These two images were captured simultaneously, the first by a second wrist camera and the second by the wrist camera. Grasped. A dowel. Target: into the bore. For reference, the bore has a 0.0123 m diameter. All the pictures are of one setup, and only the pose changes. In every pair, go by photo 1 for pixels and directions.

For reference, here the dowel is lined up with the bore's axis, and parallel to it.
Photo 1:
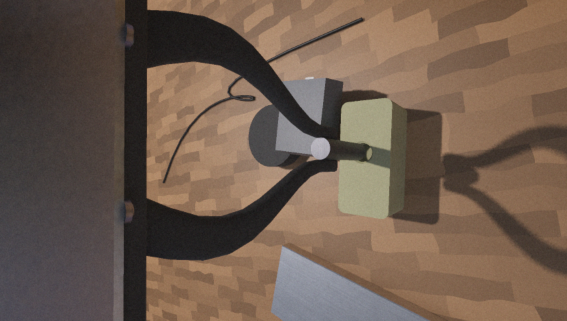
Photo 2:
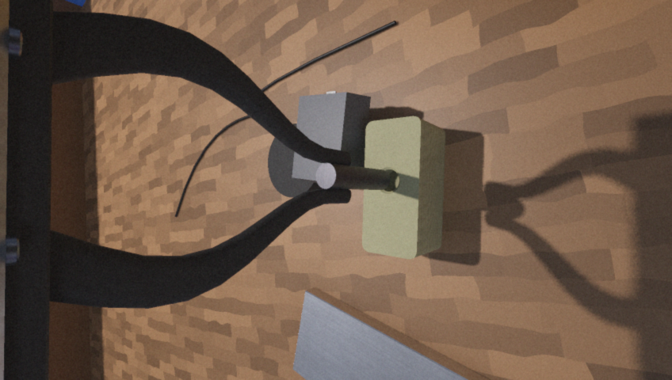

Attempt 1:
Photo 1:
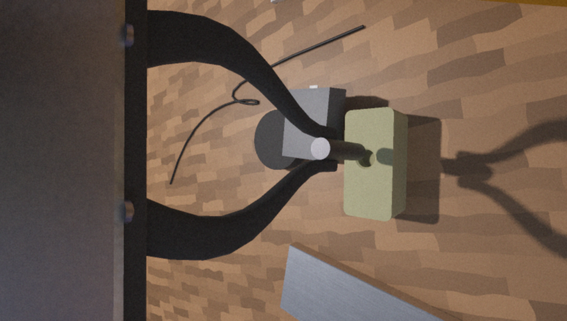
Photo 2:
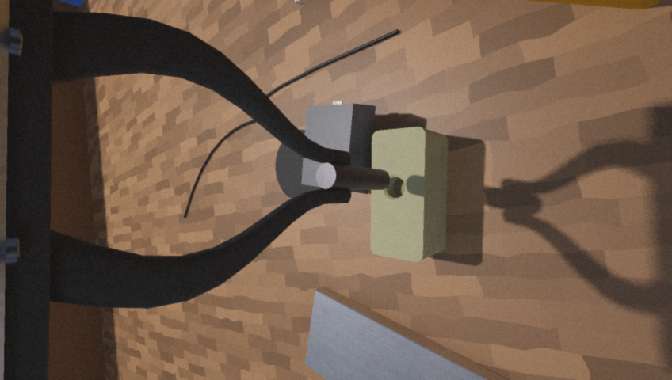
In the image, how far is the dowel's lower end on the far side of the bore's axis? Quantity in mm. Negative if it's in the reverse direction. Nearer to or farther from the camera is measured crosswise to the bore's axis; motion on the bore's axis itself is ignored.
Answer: -2
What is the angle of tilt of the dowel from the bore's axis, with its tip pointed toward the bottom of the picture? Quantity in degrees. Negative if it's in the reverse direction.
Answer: +2
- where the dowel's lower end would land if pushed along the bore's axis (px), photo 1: [367, 151]
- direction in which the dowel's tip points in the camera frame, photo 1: [0.62, 0.01, 0.79]

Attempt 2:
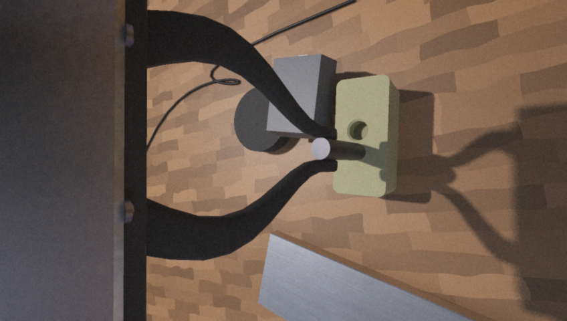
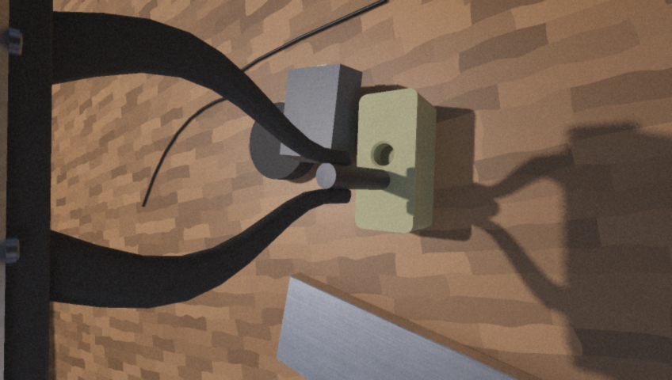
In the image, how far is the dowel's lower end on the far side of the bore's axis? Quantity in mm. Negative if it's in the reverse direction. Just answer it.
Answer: -4
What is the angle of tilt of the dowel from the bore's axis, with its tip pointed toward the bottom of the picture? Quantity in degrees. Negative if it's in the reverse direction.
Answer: -2
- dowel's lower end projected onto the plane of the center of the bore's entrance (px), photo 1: [358, 152]
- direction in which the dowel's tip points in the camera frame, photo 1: [0.62, 0.01, 0.79]

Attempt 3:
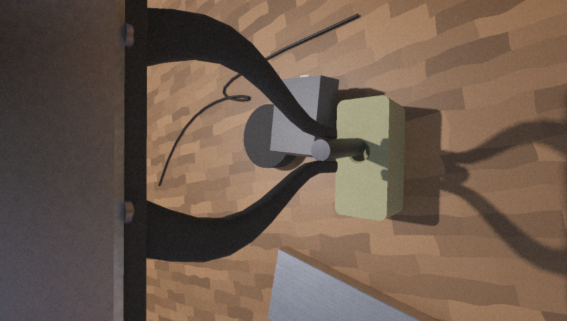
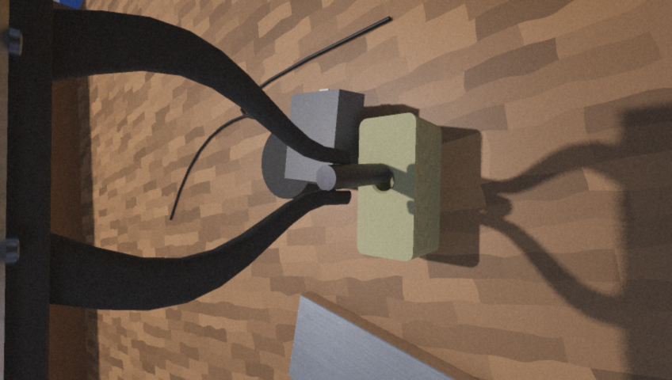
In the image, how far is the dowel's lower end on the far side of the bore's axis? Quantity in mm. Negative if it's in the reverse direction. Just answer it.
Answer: +1
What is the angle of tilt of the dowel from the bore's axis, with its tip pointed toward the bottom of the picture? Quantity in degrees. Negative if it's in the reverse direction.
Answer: -5
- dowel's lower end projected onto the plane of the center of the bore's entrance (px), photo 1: [357, 146]
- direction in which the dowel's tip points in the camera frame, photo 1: [0.62, -0.08, 0.78]

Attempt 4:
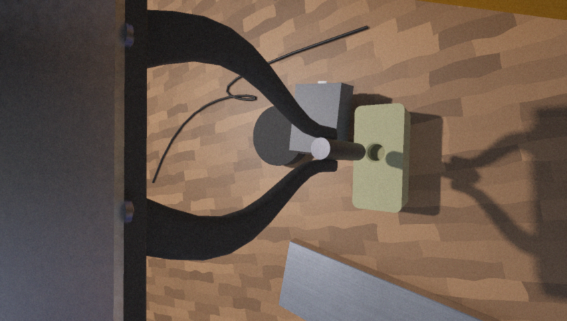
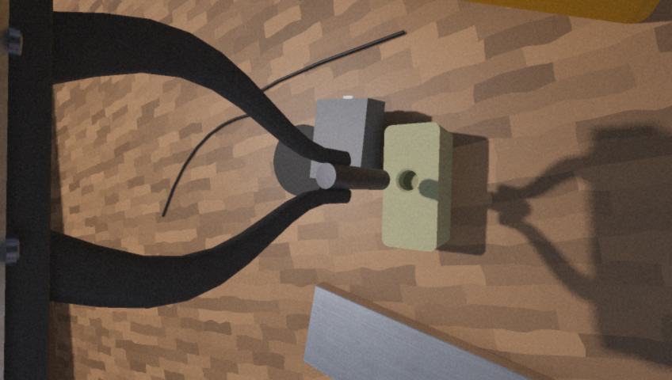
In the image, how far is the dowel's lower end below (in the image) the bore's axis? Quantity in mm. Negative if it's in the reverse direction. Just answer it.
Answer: 0
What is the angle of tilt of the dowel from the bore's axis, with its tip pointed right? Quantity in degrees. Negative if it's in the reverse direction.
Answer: +7
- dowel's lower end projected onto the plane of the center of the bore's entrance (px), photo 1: [368, 152]
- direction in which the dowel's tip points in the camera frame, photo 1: [0.62, 0.01, 0.79]

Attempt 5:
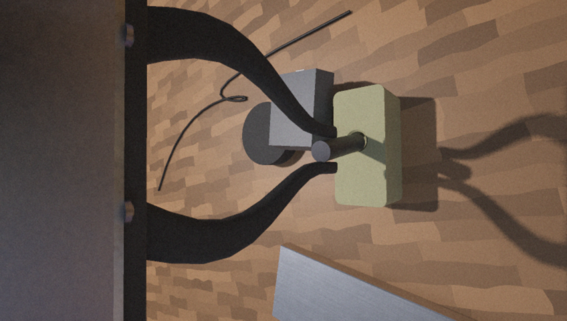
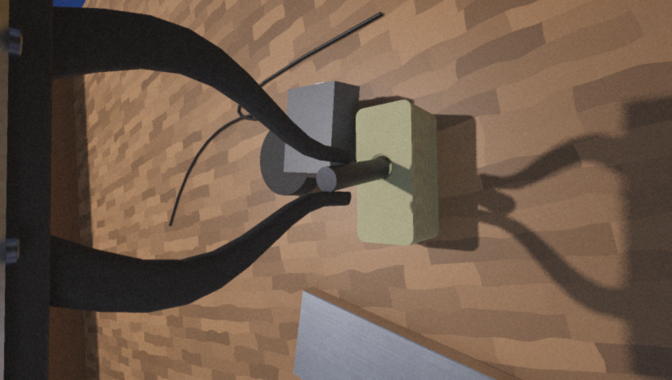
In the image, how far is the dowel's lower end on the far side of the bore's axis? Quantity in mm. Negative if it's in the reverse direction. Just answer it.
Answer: -2
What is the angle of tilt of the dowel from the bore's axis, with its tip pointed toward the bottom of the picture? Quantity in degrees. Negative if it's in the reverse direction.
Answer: -9
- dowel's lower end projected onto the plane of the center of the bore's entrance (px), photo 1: [358, 142]
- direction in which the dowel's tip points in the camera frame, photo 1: [0.61, -0.15, 0.78]
